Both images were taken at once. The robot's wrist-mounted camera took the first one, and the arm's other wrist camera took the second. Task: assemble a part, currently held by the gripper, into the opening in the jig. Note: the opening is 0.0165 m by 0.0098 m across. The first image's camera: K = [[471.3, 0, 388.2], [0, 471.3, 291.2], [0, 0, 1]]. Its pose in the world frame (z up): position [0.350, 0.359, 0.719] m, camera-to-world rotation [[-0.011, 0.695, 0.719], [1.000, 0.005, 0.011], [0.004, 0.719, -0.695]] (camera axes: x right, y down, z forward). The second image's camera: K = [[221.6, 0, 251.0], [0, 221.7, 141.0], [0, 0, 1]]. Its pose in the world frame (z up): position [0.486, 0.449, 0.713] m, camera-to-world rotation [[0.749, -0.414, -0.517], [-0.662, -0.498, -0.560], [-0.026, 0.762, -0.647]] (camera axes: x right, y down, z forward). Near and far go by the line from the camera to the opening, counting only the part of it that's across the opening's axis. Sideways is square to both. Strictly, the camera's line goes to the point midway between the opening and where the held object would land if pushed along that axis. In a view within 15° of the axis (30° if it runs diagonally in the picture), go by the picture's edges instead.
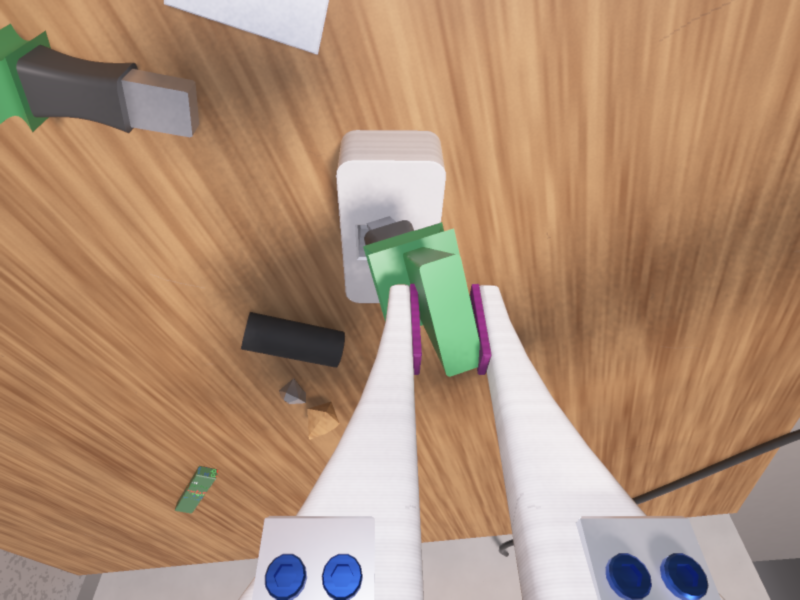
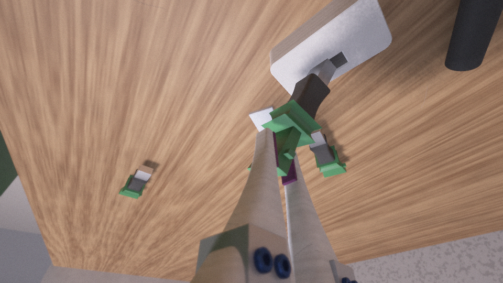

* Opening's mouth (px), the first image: [370, 243]
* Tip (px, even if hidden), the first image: [383, 239]
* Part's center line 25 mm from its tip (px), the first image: [396, 254]
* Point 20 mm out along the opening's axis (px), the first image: [369, 278]
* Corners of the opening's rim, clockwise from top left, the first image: [357, 226], [383, 226], [382, 258], [358, 258]
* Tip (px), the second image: [323, 68]
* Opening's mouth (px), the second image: [333, 64]
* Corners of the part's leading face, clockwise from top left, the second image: [311, 69], [327, 58], [336, 67], [319, 77]
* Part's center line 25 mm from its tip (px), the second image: [309, 93]
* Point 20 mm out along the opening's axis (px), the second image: [340, 82]
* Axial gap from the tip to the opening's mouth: 5 mm
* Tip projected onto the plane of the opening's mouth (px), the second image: [321, 64]
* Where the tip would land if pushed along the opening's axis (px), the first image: [383, 231]
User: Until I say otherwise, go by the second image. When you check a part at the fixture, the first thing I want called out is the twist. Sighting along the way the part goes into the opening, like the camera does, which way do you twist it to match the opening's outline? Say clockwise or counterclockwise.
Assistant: clockwise
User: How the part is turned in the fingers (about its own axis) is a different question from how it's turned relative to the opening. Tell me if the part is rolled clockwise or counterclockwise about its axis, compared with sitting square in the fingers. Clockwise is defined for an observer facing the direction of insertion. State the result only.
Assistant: Counterclockwise
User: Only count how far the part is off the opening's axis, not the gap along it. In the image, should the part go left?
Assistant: No
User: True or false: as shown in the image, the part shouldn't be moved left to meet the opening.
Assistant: True
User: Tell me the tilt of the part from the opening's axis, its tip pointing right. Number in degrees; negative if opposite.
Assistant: 29
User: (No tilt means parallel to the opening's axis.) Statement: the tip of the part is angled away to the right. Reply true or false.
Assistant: true
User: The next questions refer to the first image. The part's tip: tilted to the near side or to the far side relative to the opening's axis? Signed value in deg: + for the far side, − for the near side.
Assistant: 28
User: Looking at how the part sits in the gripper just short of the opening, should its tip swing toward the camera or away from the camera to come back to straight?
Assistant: Its tip should swing 28° toward the camera.
